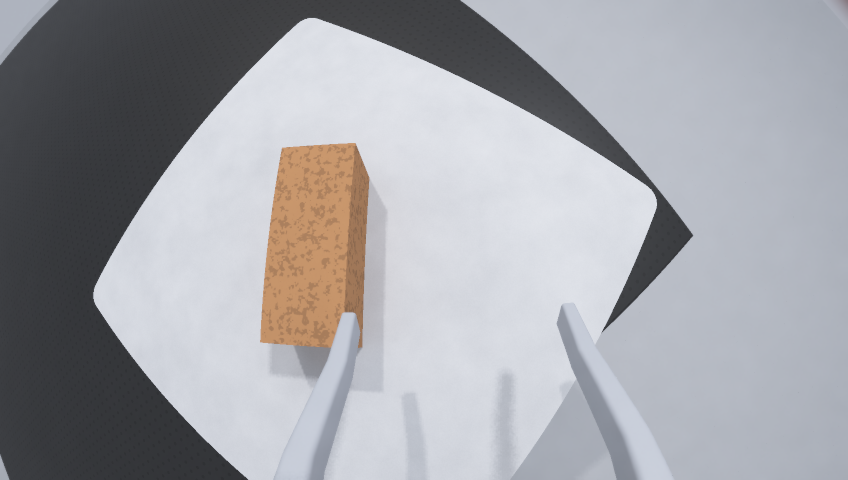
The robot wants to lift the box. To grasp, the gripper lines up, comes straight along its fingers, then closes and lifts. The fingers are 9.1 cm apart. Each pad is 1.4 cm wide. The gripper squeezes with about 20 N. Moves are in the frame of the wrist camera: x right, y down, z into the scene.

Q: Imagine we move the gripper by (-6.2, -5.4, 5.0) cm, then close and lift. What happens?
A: It's held firmly, and lifts cleanly.

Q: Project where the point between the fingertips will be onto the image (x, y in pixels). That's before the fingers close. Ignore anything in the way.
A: (345, 208)
